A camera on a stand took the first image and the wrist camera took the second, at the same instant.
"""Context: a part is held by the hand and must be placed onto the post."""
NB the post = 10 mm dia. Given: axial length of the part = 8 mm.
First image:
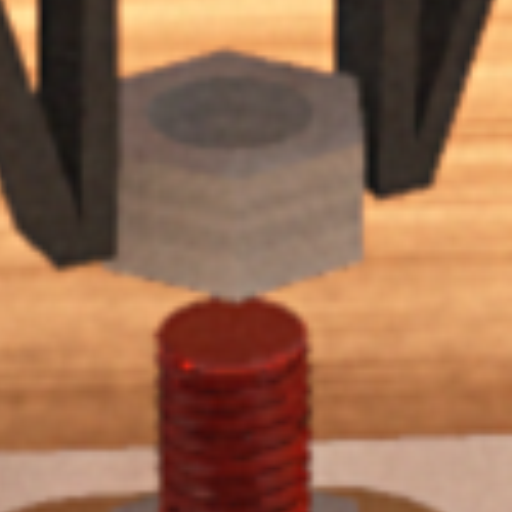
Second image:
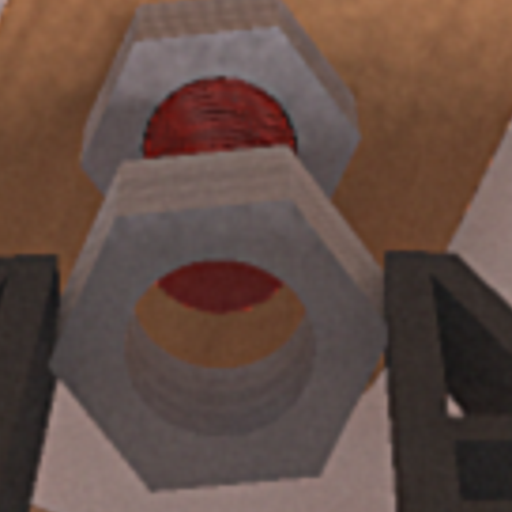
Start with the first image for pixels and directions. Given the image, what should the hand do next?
It's lined up and straight, so slide it straight on.
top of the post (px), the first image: (232,329)
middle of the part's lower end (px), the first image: (231,234)
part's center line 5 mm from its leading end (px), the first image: (230,163)
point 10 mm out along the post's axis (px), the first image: (229,187)
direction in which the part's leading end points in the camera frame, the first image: [-0.04, 0.89, 0.45]
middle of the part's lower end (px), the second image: (220,285)
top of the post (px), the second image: (219,241)
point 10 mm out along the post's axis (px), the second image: (220,310)
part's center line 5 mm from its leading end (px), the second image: (219,321)
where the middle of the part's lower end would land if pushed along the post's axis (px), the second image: (219,240)
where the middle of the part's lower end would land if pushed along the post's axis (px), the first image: (233,329)
